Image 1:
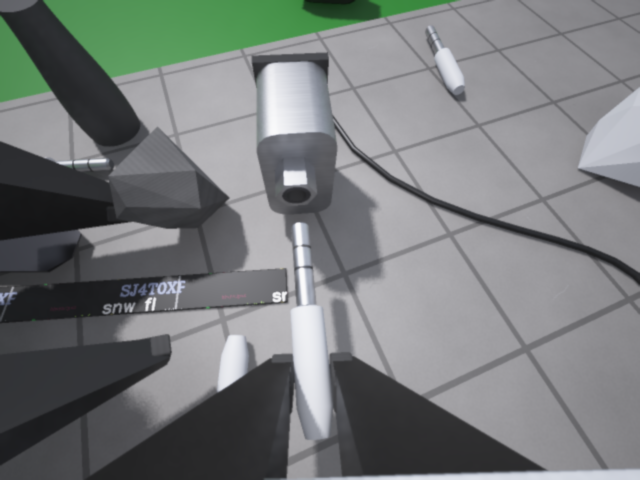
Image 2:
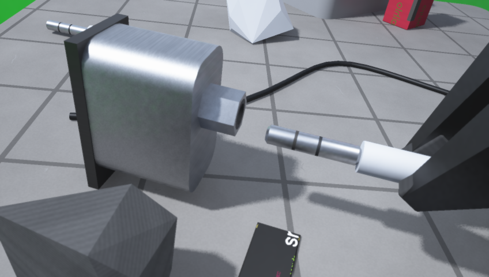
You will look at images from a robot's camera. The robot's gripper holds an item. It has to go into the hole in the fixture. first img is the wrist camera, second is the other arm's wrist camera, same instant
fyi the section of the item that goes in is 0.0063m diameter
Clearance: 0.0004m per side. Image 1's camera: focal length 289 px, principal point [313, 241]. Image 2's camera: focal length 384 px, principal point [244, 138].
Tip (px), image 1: [299, 225]
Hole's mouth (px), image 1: [296, 195]
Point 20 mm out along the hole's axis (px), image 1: [300, 246]
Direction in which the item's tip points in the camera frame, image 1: [-0.09, -0.90, 0.43]
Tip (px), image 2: [266, 133]
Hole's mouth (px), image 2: [240, 114]
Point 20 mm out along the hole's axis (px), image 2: [301, 129]
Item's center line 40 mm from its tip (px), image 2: [392, 164]
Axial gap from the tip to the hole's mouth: 9.3 mm
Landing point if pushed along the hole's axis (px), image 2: [239, 126]
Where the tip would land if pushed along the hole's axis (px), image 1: [298, 203]
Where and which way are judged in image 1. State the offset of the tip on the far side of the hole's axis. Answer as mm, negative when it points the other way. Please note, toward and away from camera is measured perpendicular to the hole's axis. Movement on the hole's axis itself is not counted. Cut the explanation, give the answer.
4.9
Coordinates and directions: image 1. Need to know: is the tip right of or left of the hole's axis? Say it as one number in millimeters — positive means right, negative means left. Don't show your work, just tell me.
0.4
